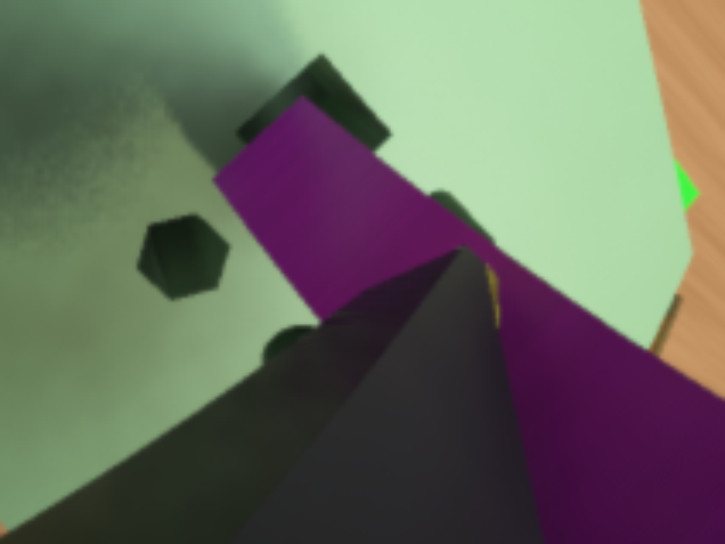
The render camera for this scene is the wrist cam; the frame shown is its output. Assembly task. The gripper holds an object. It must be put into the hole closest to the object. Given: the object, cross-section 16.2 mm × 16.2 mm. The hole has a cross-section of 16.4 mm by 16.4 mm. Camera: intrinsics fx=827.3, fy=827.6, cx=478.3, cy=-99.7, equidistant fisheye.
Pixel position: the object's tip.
(293, 176)
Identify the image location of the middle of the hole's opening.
(316, 134)
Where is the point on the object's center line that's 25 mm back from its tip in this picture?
(381, 264)
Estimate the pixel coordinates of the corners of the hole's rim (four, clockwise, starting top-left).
(233, 132), (321, 51), (393, 134), (311, 213)
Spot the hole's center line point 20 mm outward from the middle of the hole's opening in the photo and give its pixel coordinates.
(366, 174)
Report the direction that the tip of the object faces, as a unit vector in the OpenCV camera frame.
[-0.56, -0.11, 0.82]
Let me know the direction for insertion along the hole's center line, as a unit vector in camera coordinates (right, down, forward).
[-0.47, 0.02, 0.88]
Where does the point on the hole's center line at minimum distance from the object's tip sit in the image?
(324, 141)
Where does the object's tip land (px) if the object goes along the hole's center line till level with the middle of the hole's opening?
(285, 168)
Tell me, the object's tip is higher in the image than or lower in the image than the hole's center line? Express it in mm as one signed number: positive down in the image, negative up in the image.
4.5
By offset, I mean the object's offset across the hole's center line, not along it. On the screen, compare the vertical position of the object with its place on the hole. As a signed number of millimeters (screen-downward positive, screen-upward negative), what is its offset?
+4.5 mm
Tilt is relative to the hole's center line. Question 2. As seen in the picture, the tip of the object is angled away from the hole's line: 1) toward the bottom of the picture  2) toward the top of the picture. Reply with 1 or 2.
2
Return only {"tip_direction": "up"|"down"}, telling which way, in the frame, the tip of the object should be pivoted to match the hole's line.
{"tip_direction": "down"}
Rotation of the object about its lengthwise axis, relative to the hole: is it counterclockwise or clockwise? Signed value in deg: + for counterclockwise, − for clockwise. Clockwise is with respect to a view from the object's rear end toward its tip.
-1
